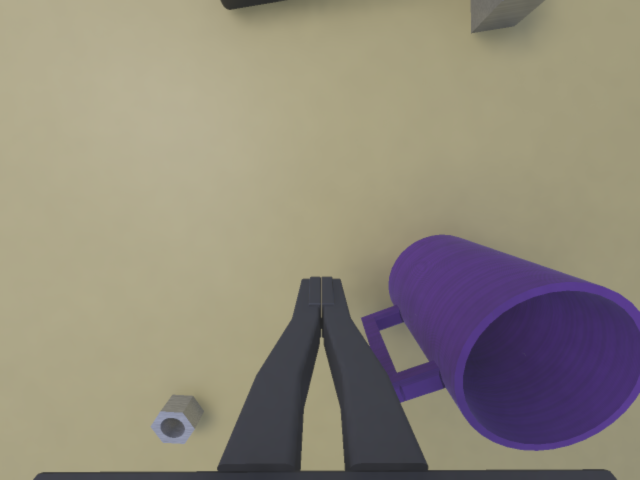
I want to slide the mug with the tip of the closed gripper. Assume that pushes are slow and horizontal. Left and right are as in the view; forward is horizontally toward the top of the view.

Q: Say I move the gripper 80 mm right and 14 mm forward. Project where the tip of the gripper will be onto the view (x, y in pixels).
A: (476, 267)

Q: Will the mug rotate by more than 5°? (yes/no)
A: yes
